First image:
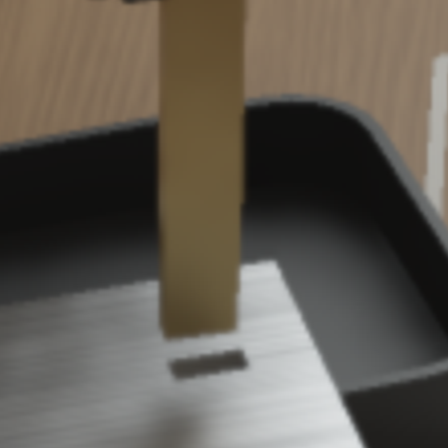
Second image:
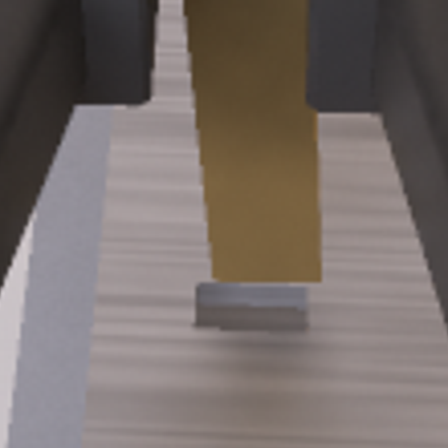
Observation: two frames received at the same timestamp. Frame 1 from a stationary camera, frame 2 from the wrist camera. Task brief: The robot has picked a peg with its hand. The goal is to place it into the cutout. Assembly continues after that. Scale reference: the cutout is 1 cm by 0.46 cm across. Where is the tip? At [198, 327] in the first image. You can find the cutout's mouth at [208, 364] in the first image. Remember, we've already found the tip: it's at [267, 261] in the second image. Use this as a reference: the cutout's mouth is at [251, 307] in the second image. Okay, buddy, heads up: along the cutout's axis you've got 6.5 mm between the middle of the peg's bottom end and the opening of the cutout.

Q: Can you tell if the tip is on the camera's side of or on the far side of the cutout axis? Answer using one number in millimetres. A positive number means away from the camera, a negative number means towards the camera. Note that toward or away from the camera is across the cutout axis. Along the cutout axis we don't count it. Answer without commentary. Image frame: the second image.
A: 1

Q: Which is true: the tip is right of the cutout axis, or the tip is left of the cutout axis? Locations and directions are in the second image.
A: Right

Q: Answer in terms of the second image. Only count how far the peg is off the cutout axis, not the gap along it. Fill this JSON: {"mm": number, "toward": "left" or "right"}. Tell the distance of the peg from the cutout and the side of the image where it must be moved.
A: {"mm": 1, "toward": "left"}

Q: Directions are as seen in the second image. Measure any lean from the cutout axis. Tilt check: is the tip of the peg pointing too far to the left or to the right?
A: right

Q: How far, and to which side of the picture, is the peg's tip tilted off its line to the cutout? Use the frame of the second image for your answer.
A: 3° to the right

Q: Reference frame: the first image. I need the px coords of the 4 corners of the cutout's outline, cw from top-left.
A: [166, 361], [242, 348], [251, 368], [174, 381]

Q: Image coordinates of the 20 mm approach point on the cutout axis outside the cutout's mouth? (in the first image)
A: [202, 228]

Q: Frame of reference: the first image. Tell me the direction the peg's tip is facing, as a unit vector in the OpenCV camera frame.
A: [-0.02, 0.73, 0.69]

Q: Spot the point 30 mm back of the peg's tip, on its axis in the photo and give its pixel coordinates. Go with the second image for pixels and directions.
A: [253, 62]

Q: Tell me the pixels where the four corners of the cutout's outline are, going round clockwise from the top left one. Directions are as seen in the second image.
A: [196, 281], [308, 286], [307, 333], [194, 328]

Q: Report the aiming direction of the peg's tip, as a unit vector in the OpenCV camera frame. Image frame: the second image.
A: [0.06, 0.69, 0.72]

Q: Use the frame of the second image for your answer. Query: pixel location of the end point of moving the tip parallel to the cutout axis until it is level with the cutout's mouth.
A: [266, 298]

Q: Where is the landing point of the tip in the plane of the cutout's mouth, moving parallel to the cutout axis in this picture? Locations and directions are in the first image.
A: [200, 370]
